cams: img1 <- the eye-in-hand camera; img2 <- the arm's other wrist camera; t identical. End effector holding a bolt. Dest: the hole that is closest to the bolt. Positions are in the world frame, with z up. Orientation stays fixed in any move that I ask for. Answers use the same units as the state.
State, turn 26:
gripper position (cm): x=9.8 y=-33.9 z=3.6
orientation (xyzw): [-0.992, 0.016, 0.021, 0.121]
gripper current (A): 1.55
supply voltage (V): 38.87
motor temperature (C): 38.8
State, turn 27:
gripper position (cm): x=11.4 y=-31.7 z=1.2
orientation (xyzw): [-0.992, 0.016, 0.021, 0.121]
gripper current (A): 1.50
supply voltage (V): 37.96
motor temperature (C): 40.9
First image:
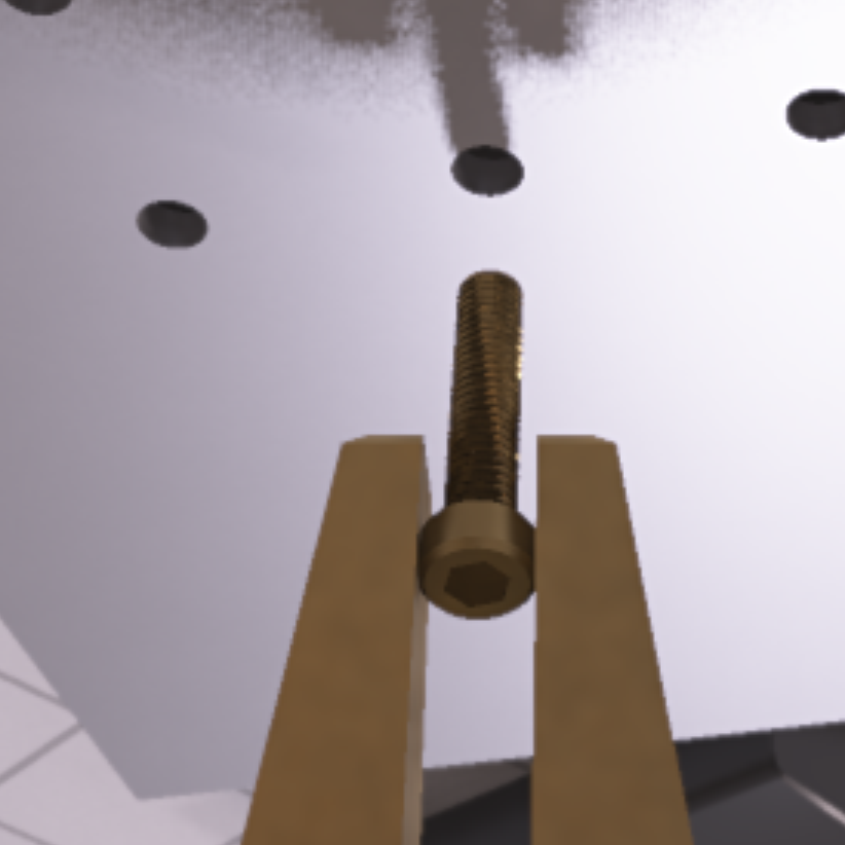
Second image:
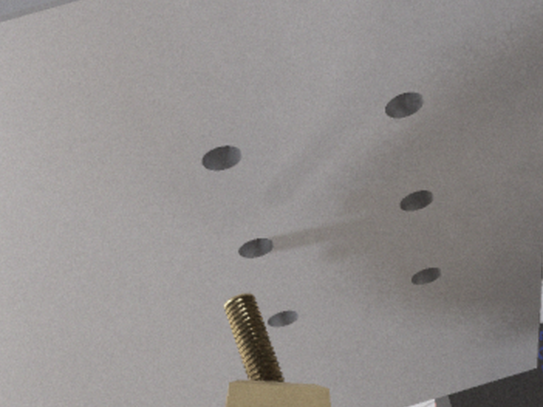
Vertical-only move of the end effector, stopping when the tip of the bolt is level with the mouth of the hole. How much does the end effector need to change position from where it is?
x=0.0 y=0.0 z=-0.6
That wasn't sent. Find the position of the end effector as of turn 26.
x=9.8 y=-33.9 z=3.6
